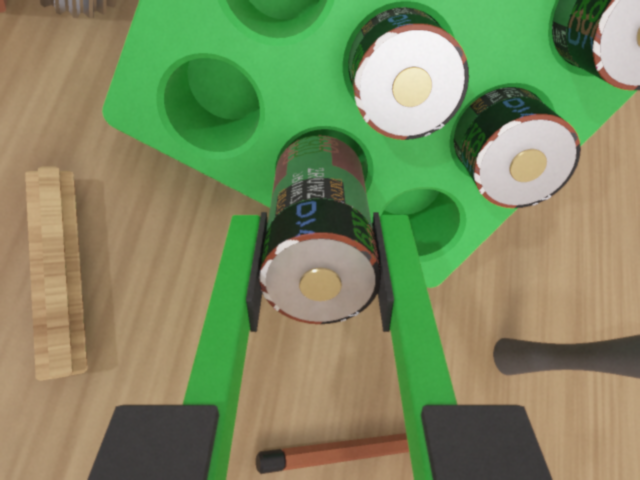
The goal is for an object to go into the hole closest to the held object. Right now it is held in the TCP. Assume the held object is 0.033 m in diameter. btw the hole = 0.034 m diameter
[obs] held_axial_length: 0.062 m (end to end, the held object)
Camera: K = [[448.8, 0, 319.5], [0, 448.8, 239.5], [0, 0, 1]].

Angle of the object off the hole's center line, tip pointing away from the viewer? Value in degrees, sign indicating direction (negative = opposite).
-1
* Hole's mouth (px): x=324, y=173
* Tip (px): x=319, y=176
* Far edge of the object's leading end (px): x=319, y=212
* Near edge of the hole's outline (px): x=324, y=131
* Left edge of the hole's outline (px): x=280, y=173
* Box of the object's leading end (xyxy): [276, 135, 362, 212]
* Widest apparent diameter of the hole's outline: 88 px
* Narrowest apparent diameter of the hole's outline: 79 px
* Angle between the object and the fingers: 2°
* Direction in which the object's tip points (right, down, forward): [-0.01, -0.59, 0.81]
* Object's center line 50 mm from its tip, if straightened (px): x=318, y=255
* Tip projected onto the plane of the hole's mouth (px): x=319, y=173
